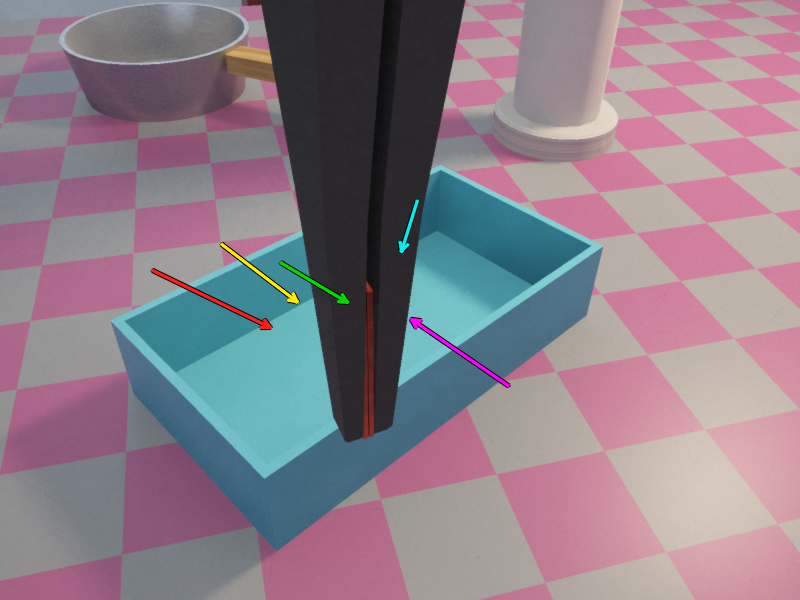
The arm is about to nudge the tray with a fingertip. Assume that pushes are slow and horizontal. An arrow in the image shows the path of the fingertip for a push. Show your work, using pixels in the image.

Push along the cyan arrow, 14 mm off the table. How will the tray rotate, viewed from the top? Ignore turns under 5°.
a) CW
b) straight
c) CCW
Center of mass: (375, 329)
Path: (417, 201) to (401, 251)
The line of the push goes through the center of mass.
The fingertip meets that side 54° from head-on, so it slides along it, and the force ends up left of the center of mass.
That turns it clockwise.
Answer: a
